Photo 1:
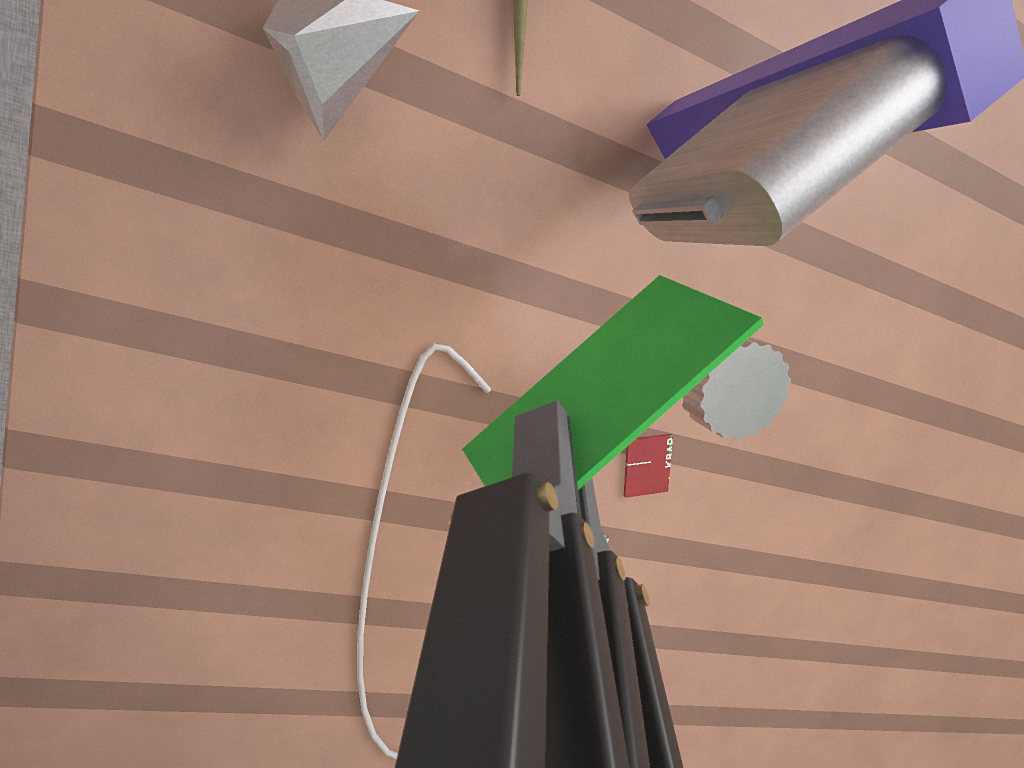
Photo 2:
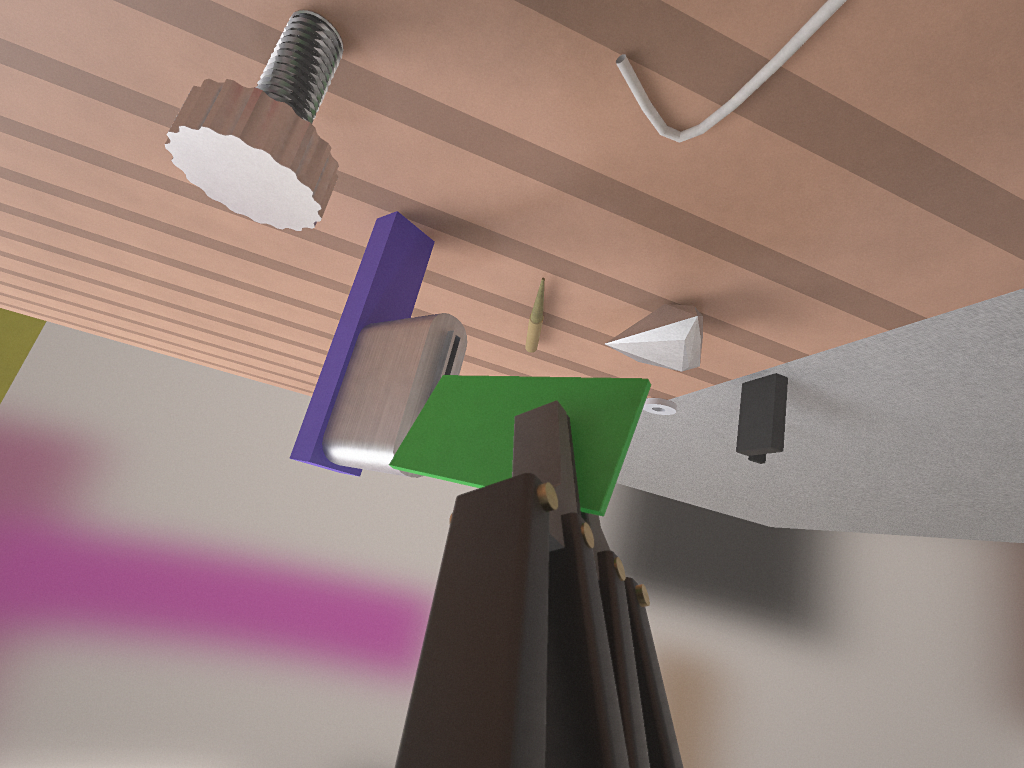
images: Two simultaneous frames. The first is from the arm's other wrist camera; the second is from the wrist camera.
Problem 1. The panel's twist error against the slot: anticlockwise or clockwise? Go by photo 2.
The twist error is clockwise.

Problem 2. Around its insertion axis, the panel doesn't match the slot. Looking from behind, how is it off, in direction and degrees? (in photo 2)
Clockwise by 16°

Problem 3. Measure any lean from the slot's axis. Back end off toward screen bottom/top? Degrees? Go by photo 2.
Toward screen bottom, 2°

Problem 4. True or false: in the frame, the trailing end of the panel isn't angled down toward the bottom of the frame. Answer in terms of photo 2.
False

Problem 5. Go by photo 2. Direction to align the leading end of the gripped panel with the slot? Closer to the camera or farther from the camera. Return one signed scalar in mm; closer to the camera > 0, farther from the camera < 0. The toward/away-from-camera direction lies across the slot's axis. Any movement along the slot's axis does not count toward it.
-21.7

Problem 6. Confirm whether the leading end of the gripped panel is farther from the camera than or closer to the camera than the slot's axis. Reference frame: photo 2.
Closer

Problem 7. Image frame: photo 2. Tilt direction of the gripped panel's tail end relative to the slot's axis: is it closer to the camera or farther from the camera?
Closer

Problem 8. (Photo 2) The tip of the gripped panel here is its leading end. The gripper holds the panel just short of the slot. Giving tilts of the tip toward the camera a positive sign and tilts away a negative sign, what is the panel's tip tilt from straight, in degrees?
-2°
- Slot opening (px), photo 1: (667, 216)
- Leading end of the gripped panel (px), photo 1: (706, 296)
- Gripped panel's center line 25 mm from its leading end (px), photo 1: (631, 363)
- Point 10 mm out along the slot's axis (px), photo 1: (638, 240)
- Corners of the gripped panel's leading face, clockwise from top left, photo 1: (659, 274), (762, 316), (764, 324), (662, 280)
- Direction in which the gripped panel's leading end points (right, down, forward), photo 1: [0.75, -0.66, 0.02]
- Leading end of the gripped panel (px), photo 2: (418, 419)
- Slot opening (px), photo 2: (446, 378)
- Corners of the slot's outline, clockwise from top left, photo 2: (455, 334), (460, 337), (436, 425), (430, 422)
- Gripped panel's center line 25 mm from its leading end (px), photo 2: (475, 426)
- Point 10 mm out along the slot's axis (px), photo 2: (466, 378)
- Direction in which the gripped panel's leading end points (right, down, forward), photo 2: [-0.75, -0.02, 0.66]
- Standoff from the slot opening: 10.8 mm
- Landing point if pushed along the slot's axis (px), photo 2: (396, 418)
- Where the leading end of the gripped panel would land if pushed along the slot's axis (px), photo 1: (741, 268)

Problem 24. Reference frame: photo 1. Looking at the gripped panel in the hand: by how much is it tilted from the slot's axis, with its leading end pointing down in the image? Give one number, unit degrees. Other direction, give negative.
-2

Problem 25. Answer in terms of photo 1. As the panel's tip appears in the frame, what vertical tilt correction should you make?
Tip tilted down
